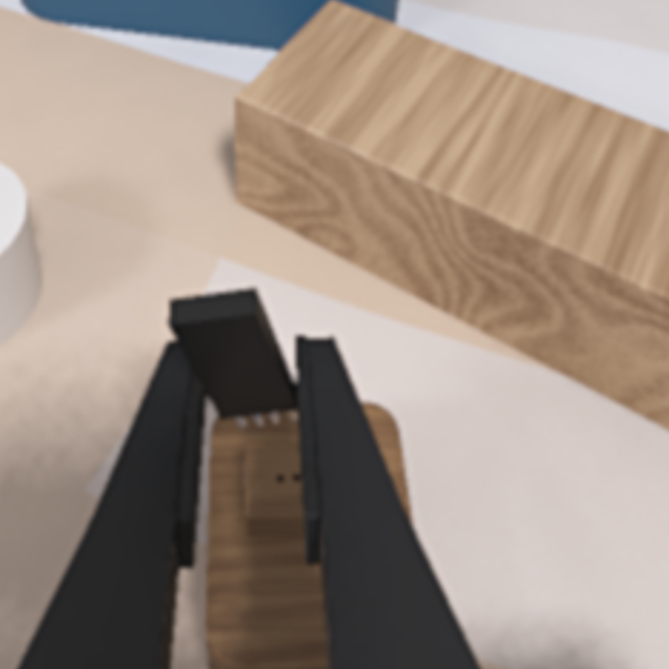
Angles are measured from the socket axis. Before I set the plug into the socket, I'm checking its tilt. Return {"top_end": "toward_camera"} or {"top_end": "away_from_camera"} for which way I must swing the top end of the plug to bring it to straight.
{"top_end": "away_from_camera"}

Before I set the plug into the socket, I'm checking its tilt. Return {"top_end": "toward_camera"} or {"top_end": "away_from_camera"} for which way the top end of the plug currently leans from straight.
{"top_end": "toward_camera"}

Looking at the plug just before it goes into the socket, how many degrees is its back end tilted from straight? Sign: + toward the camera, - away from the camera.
+5°

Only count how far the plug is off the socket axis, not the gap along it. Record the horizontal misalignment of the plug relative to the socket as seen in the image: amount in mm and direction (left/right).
6.2 mm left

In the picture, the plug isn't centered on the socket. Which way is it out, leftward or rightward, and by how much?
Leftward, 6.2 mm

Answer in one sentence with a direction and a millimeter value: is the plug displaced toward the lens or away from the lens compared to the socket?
It is displaced 0.9 mm toward the lens.

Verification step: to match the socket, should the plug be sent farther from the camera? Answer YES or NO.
YES

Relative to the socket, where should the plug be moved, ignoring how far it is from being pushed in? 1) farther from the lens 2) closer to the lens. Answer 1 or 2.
1

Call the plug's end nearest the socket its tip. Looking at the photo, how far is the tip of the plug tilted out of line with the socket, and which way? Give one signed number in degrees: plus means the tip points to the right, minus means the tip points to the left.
13°
